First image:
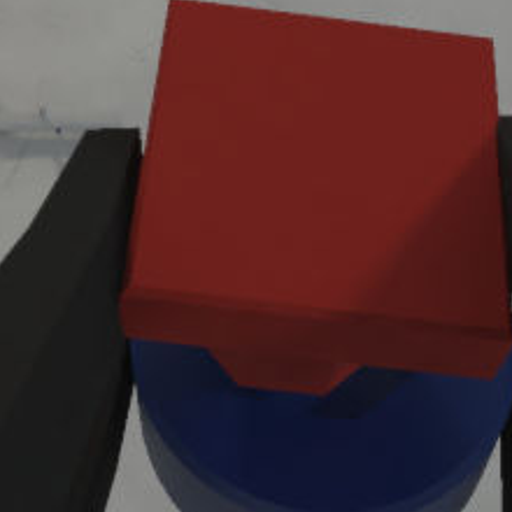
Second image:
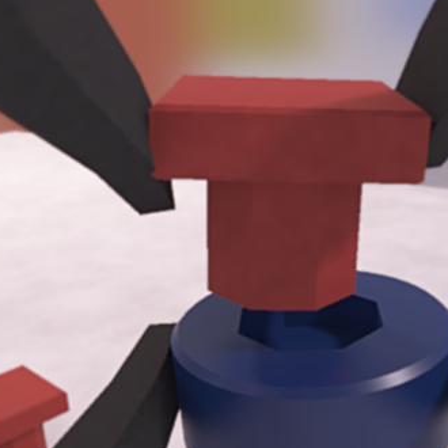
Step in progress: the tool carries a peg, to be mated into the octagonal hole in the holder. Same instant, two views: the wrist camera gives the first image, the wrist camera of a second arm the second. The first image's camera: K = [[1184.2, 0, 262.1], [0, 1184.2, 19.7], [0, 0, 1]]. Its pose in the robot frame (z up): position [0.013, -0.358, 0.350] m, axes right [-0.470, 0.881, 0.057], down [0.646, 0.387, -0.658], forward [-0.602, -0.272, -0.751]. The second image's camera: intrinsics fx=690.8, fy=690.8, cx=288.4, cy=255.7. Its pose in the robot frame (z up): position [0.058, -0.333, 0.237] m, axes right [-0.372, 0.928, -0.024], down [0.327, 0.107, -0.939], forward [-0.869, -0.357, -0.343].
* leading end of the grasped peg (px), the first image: (287, 295)
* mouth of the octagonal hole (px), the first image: (322, 321)
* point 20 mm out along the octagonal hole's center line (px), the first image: (330, 261)
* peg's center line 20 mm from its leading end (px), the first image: (305, 231)
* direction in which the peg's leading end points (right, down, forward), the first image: [-0.11, 0.64, 0.76]
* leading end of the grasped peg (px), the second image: (280, 279)
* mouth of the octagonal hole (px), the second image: (309, 317)
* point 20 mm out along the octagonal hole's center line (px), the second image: (305, 234)
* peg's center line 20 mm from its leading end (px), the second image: (283, 193)
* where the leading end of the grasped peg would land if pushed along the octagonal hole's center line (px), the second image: (283, 320)
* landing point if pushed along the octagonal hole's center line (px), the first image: (285, 325)
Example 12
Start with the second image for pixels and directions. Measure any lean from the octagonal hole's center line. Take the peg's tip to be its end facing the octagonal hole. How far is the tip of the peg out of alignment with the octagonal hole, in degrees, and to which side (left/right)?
5 degrees, left
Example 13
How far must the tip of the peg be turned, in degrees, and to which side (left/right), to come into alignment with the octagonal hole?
5 degrees, right
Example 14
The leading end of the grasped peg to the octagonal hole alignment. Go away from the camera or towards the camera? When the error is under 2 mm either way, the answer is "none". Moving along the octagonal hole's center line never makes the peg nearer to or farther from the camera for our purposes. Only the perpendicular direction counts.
none
